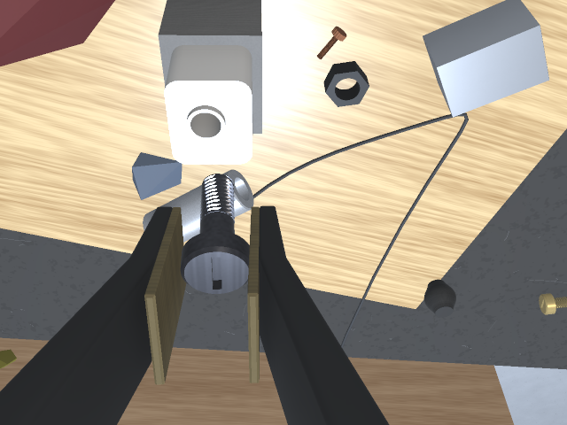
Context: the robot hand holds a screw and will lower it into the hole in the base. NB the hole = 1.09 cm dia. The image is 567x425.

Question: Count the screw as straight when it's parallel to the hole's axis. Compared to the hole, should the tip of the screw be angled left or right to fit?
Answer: Right.

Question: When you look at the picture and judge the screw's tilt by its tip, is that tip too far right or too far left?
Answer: The tip is too far left.

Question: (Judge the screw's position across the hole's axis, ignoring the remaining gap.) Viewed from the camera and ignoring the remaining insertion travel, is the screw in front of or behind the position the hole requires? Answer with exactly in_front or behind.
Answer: in_front

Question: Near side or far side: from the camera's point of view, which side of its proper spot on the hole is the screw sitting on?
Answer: Near side

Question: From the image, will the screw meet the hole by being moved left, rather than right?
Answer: Yes
